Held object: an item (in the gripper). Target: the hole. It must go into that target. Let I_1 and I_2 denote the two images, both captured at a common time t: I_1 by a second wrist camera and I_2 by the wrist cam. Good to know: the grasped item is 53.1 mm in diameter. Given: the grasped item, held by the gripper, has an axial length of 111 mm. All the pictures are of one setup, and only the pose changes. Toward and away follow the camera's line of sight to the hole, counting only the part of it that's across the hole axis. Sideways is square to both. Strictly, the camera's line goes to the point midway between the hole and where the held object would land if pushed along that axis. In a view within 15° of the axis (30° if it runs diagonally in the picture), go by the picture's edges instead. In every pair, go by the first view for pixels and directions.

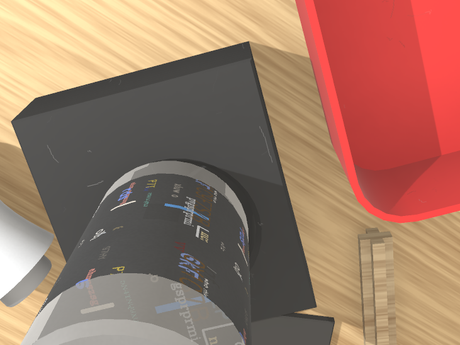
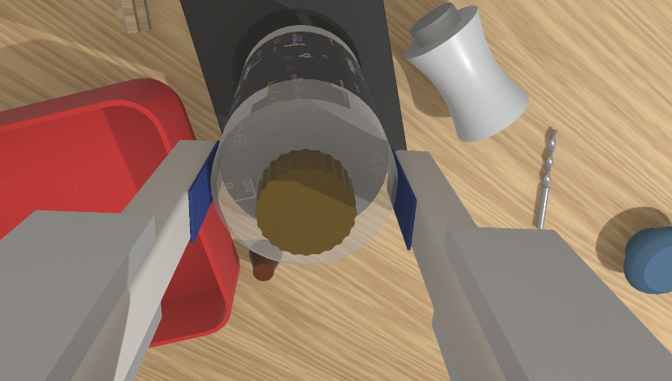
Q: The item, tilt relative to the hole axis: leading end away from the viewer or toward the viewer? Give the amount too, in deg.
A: Away, 3°
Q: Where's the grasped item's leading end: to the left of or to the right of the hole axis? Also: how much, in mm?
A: Left, 3 mm
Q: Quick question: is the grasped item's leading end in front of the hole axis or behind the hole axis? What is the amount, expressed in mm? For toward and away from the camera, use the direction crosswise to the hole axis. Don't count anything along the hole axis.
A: In front, 3 mm
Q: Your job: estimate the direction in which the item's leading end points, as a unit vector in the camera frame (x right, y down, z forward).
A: [0.03, -0.25, 0.97]

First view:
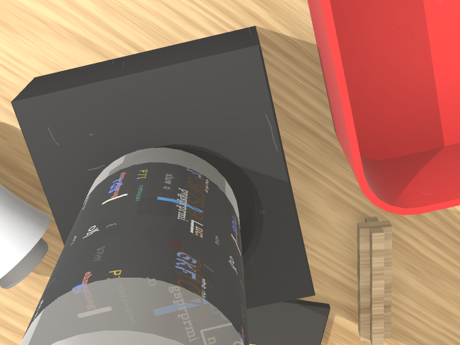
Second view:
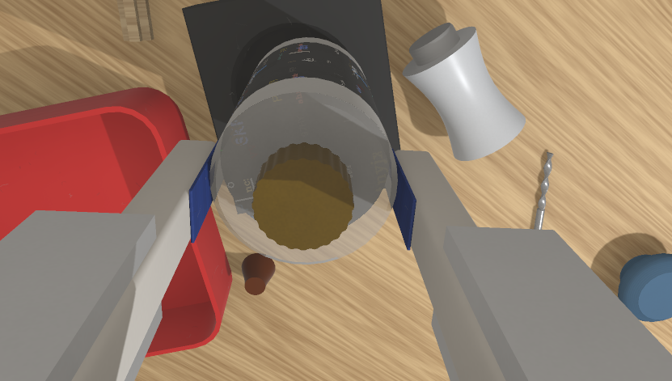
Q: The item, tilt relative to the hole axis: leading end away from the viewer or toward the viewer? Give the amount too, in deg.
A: Away, 2°
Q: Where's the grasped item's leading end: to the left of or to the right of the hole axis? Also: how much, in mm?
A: Left, 7 mm
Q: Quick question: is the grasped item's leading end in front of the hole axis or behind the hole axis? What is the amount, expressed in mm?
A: In front, 2 mm
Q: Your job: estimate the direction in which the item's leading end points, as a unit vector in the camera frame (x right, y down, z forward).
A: [-0.01, -0.31, 0.95]

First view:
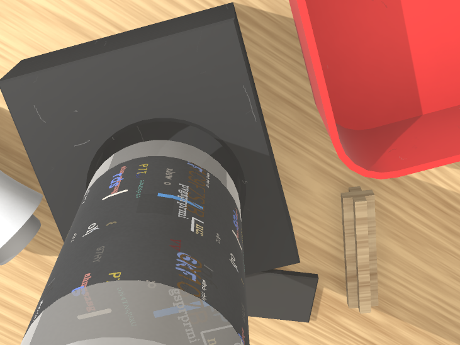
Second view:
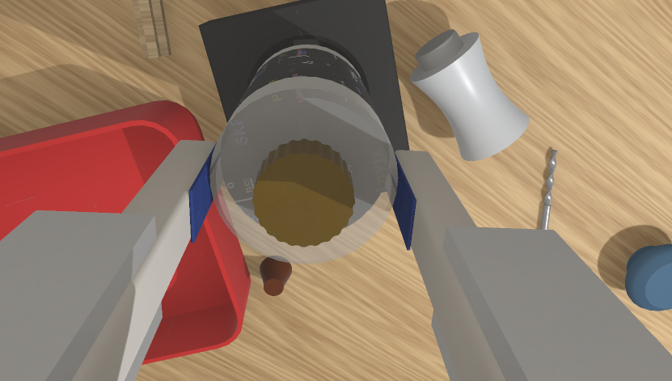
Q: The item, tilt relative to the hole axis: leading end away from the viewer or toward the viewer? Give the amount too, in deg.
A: 0°
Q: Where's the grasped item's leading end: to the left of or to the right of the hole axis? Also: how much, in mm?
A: 0 mm
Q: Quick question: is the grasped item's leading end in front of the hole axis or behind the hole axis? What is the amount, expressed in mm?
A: 0 mm
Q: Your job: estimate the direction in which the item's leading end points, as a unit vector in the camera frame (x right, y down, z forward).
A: [0.00, -0.35, 0.94]

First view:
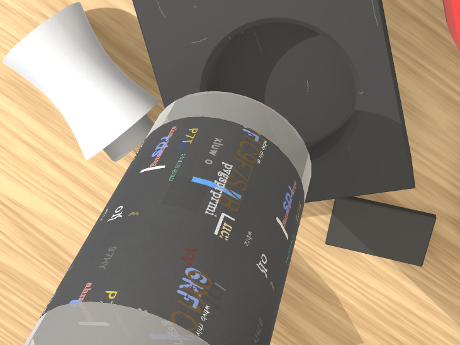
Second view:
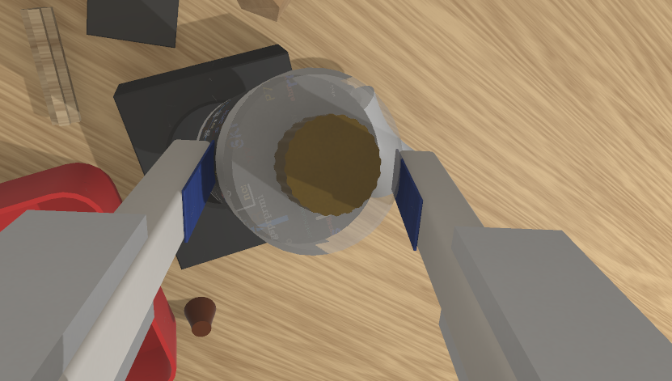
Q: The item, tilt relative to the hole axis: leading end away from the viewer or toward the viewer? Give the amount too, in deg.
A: Toward, 17°
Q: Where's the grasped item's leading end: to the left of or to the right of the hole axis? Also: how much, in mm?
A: Left, 6 mm
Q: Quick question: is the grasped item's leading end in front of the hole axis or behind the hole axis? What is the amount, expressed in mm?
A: Behind, 14 mm
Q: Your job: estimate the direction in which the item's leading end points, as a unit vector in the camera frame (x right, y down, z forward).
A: [0.27, -0.59, 0.76]
